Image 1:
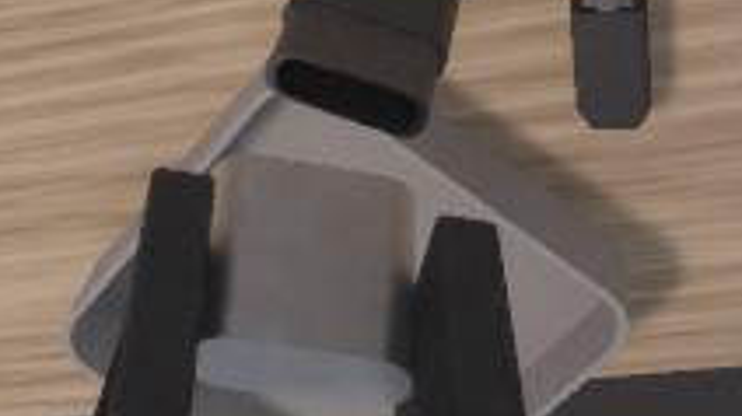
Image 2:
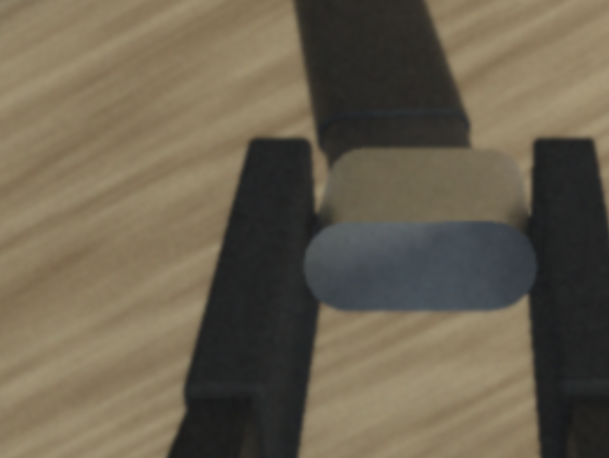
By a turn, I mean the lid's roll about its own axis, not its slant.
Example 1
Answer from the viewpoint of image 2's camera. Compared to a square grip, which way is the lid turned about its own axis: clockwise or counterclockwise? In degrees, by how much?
0°
